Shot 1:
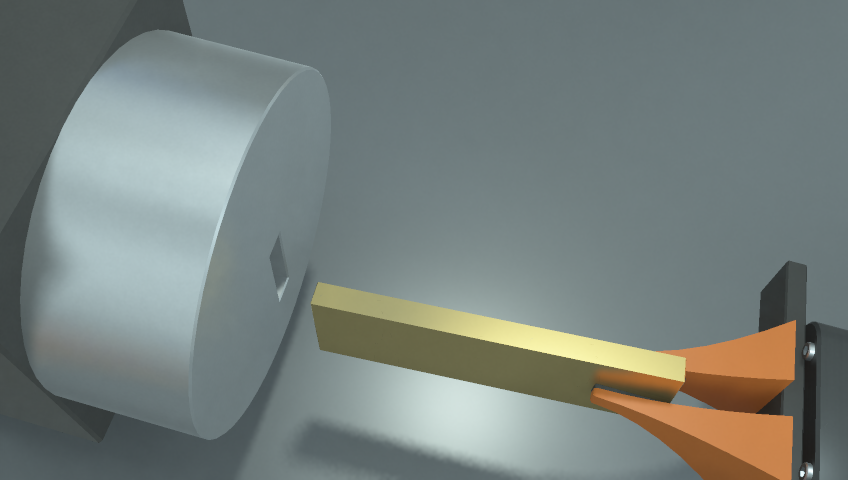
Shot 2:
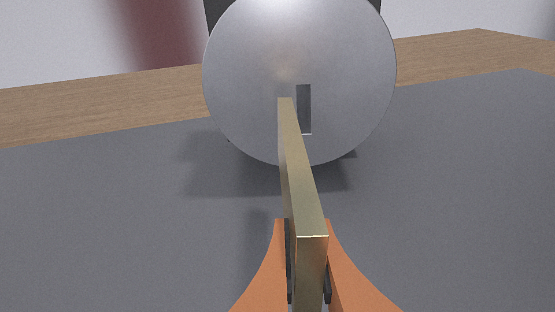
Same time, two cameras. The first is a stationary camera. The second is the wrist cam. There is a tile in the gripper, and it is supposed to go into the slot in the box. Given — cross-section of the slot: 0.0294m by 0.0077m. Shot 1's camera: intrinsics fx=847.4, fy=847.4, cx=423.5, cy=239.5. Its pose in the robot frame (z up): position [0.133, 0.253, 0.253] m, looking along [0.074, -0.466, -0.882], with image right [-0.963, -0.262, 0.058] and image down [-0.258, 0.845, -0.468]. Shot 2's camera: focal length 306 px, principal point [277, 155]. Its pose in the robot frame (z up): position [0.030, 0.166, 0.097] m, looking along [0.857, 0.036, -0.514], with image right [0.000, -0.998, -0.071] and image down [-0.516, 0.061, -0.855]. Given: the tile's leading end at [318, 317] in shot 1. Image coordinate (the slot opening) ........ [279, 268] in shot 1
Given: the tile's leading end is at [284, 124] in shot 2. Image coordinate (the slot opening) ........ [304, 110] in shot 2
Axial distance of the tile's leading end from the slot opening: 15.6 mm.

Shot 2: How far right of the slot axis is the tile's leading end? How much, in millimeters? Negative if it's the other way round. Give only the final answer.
-11.4
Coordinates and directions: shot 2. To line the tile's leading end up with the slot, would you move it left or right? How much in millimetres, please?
right, 11.4 mm
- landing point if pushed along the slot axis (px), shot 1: [266, 302]
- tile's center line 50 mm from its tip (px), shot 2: [292, 173]
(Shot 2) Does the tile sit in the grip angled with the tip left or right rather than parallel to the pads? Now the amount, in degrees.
left, 2°
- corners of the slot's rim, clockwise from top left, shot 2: [296, 85], [310, 84], [311, 133], [298, 134]
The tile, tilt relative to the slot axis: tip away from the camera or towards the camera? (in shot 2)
away
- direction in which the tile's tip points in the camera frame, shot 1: [-0.98, -0.19, 0.11]
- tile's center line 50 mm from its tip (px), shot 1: [492, 353]
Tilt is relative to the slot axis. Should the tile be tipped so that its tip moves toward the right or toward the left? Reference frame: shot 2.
Its tip should move toward the right.
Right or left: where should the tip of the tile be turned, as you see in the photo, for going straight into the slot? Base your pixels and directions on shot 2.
right
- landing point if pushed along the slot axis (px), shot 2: [283, 112]
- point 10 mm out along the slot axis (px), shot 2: [305, 118]
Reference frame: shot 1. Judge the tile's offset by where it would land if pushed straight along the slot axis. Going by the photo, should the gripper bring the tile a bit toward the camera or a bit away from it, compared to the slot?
A bit away from the camera, 4.2 mm.
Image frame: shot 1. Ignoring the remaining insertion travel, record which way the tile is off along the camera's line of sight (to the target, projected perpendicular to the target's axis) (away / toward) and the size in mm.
Toward, 4.2 mm
